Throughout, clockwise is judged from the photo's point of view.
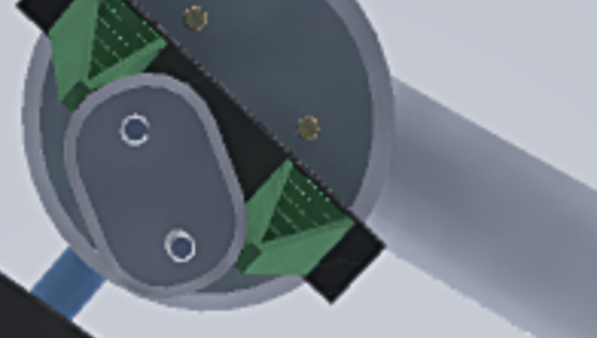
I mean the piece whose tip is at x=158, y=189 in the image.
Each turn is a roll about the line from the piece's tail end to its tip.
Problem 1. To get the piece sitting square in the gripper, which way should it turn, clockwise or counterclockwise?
Counterclockwise
